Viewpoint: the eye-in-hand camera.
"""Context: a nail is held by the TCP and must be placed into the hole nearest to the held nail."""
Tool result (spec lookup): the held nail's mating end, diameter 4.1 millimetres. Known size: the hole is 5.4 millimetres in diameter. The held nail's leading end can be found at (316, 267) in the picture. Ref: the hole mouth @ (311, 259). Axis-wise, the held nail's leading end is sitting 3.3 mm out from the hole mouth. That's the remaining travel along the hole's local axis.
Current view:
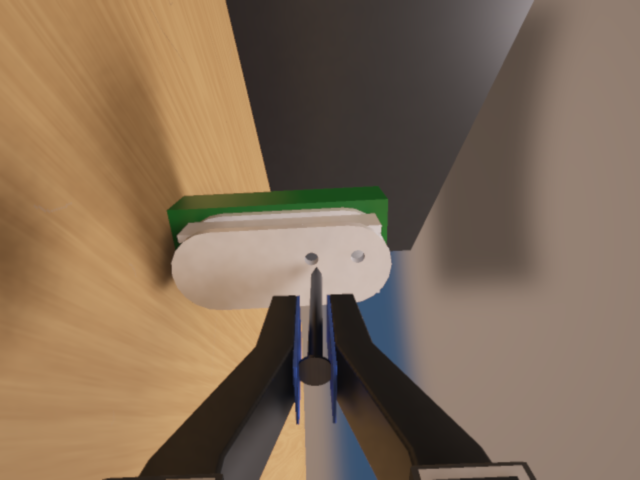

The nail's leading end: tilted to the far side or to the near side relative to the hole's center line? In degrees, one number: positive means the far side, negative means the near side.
-1
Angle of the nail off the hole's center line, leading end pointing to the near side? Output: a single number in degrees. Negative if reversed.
1
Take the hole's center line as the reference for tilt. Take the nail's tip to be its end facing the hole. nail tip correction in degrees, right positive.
-2
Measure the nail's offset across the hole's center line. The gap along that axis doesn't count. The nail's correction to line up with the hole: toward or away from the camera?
Toward
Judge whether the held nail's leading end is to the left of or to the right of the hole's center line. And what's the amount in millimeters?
Right, 2 mm
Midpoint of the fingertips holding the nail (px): (313, 319)
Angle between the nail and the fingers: 2°
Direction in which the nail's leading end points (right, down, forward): [0.00, -0.41, 0.91]
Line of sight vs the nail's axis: 29°
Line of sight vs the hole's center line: 26°
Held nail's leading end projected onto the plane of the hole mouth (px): (316, 263)
